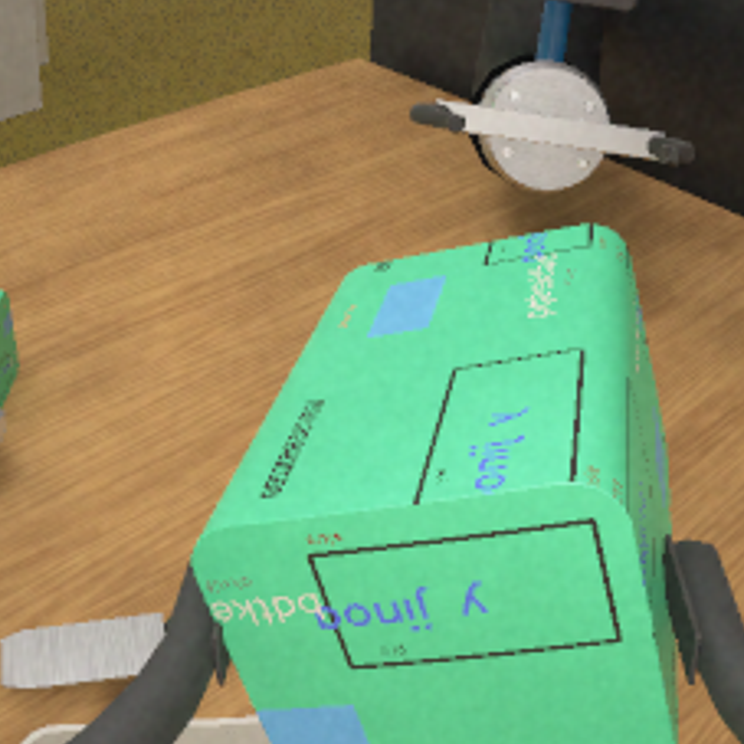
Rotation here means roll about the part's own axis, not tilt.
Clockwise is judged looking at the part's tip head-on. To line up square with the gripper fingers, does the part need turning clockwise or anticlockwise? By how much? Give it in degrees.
Anticlockwise, 14.2 degrees
